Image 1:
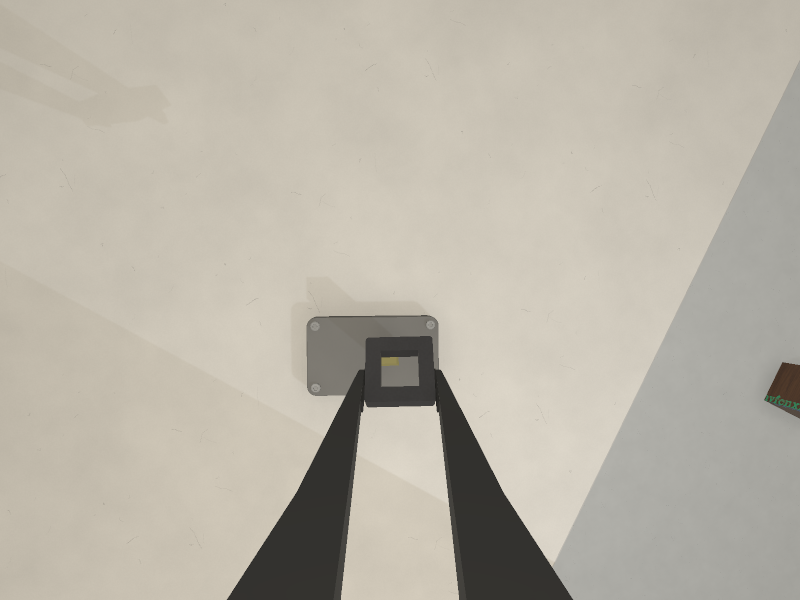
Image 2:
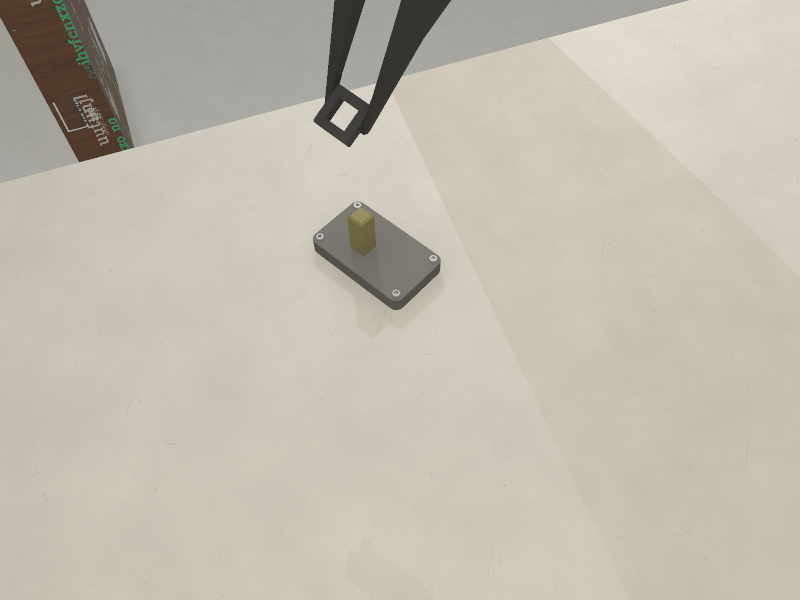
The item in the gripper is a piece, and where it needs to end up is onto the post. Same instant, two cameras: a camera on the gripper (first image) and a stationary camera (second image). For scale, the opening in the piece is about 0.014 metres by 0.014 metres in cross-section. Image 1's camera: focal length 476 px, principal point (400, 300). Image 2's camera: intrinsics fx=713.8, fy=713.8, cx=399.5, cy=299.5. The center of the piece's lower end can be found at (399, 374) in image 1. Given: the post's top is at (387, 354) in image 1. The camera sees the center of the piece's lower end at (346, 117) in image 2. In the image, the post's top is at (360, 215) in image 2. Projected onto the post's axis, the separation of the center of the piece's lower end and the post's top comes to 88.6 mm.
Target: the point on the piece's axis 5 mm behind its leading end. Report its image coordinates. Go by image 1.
(399, 369)
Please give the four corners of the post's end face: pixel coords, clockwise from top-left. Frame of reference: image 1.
(378, 346), (396, 345), (396, 363), (378, 363)
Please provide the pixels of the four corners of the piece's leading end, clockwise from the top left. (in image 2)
(342, 87), (376, 110), (349, 148), (316, 124)
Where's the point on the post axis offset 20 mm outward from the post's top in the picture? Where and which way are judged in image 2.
(359, 195)
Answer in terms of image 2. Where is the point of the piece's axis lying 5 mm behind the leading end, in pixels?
(342, 114)
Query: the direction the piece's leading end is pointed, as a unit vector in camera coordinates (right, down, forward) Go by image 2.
[0.29, 0.09, 0.95]
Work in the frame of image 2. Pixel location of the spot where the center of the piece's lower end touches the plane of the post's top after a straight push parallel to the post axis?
(355, 219)
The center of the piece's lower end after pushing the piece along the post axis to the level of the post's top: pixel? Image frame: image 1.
(387, 346)
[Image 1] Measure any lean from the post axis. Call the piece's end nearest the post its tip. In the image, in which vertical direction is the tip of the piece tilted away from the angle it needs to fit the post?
Down
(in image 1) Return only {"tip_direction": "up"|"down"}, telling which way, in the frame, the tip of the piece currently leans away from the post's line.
{"tip_direction": "down"}
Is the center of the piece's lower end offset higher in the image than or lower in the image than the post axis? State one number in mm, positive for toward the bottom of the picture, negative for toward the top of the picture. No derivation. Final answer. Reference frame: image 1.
-4.8
